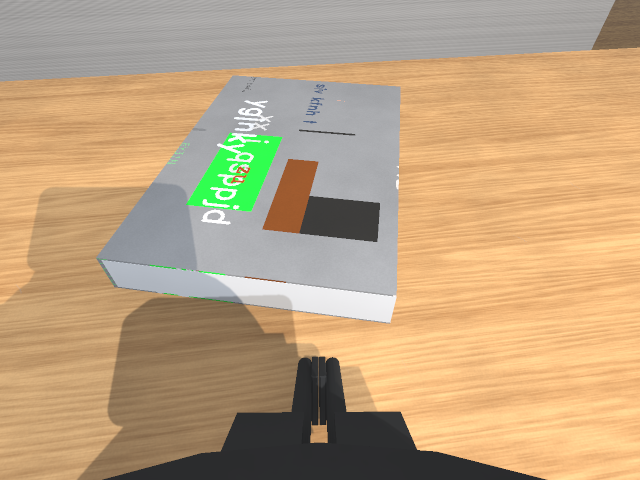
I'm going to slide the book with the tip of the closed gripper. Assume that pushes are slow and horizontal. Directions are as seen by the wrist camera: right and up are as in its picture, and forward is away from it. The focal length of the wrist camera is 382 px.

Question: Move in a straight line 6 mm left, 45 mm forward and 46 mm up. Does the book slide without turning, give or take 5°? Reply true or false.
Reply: true

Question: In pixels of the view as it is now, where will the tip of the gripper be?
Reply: (306, 247)
